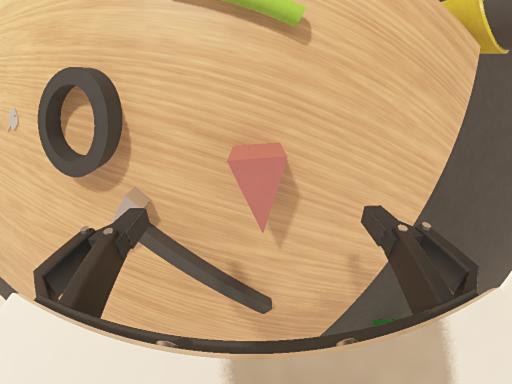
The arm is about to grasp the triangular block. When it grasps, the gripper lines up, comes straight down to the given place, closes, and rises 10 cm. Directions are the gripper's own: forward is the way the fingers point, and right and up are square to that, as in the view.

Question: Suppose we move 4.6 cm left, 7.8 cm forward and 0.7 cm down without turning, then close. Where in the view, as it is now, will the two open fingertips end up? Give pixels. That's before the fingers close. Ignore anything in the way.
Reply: (141, 176) and (265, 173)

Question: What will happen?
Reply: A finger hits the triangular block on the way in.
